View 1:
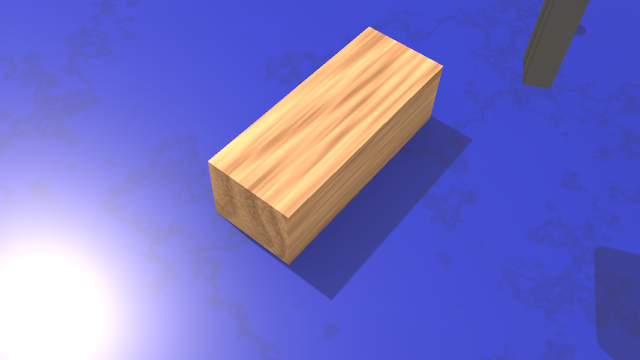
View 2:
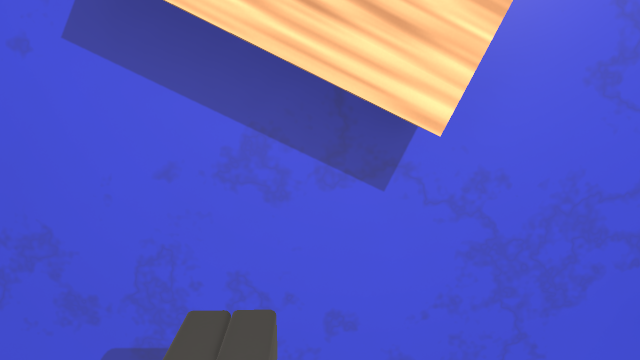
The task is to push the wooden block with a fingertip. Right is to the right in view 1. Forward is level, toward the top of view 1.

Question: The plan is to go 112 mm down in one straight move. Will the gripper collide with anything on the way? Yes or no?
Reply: Yes
